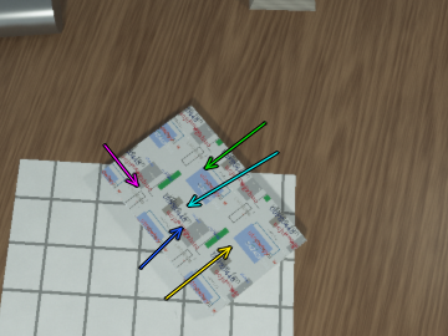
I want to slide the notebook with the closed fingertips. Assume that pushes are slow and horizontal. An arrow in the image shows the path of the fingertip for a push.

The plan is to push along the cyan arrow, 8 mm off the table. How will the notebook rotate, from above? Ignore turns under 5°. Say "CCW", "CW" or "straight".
CCW
